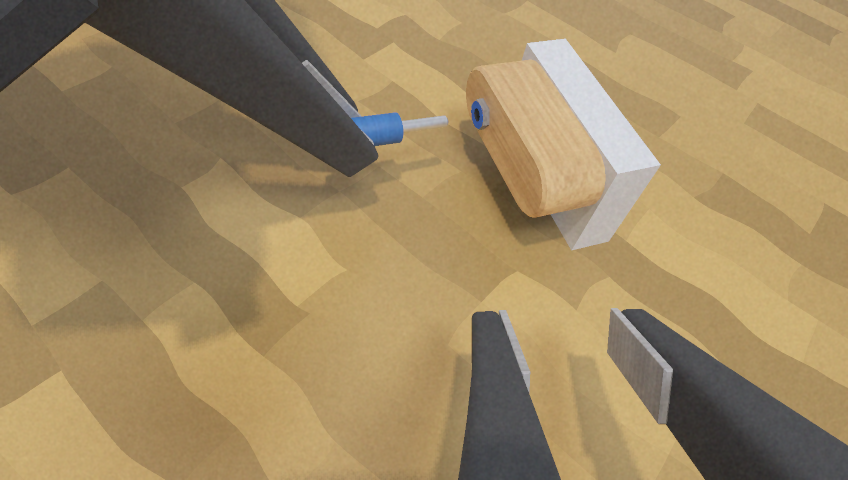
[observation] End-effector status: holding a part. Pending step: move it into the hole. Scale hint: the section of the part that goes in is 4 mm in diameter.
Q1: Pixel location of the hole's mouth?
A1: (477, 115)
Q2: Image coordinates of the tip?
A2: (446, 121)
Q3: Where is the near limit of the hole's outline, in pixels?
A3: (479, 114)
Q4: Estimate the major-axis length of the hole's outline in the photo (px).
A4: 14 px
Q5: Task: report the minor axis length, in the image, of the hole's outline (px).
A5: 5 px
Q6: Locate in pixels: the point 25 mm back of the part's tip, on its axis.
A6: (377, 130)
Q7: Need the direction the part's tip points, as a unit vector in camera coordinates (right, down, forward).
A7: [0.91, -0.20, 0.37]
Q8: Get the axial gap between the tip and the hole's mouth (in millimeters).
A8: 12 mm
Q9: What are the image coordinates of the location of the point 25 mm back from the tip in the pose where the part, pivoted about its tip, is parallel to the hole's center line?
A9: (375, 132)
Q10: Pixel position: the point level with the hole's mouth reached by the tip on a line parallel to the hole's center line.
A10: (477, 116)
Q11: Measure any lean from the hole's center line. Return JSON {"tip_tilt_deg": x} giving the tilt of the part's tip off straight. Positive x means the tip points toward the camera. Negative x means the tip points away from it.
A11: {"tip_tilt_deg": -5.2}
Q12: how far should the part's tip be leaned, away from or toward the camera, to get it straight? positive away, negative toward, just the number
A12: -5.2°
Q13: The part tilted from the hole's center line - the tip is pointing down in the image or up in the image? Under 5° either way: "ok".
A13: ok
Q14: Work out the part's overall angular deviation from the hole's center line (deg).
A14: 5.3°
